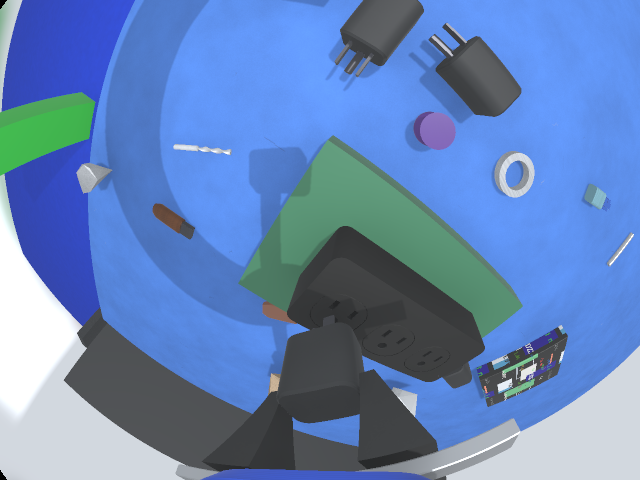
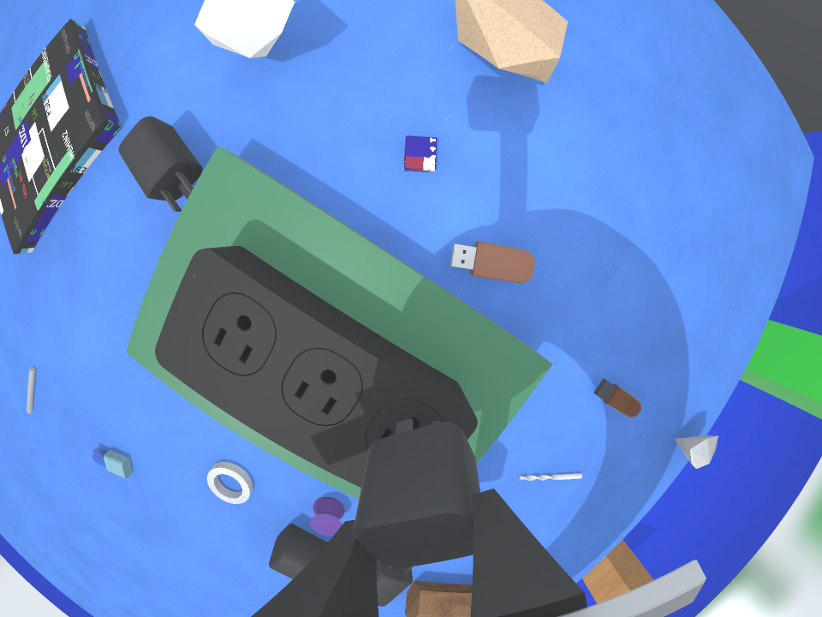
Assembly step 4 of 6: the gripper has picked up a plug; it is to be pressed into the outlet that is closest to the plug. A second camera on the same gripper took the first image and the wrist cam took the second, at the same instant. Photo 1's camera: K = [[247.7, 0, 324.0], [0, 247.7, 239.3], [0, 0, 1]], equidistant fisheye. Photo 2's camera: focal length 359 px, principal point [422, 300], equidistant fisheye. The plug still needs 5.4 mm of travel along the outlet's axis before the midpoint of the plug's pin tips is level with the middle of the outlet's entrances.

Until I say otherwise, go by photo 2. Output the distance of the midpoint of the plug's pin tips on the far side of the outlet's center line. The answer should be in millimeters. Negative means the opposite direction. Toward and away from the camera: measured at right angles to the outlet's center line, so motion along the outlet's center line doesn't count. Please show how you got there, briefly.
Photo 2: tip at [423, 429], outlet at [404, 434]
Photo 1: tip at [324, 327], outlet at [338, 315]
Let g be the gap along the axis, d the offset away from photo 2's camera, and s the offset to the right in photo 2
s ≈ 7.7 mm
In photo 2 it looks -1.4 mm out along the axis: 0.52 g + 0.85 d - 0.04 s = -1.4
In photo 1 it looks 8.0 mm out along the axis: 0.73 g - 0.67 d + 0.13 s = 8.0
Solving: g = 5.4 mm, d = -4.6 mm
Answer: -4.6

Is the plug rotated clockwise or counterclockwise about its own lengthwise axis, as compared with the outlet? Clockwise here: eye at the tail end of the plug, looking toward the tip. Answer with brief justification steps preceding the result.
Across its tip, its midline runs from [404, 434] to [442, 423]
Matched to the outlet, that would run from [411, 441] to [435, 415]
So it's rolled about 33° clockwise
Answer: Clockwise

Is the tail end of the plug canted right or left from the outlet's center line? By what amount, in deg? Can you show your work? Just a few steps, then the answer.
Tip at [423, 429]
50 mm back along its center line: [421, 534]
If it were straight, that would be at [442, 515]
The difference has a component of 24.9 px left
At about 3.54 px/mm, that's 24.9 / 3.54 = 7.0 mm
Its tail end leans asin(7.0 / 50) = 8° that way, so its tip points right
Answer: Left, 8°

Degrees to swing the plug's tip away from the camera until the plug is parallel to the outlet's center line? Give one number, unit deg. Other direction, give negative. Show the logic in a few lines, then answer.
If it were straight, the plug would be seen about 31° from end-on
It's seen about 40° from end-on
Its tail end leans 40 - 31 = 9° farther from the camera, so its tip points closer to the camera
Answer: 9
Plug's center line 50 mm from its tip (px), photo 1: [323, 400]
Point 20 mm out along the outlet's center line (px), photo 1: [334, 343]
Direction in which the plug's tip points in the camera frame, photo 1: [0.01, -0.34, 0.94]
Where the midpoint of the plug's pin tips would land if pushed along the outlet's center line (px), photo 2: [421, 422]
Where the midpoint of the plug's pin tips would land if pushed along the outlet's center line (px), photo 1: [326, 320]

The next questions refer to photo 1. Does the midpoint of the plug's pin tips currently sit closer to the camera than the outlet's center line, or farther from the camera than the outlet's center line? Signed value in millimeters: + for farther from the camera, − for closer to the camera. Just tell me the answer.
6.2

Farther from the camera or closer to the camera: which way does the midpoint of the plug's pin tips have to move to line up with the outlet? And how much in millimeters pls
Closer, 6.2 mm
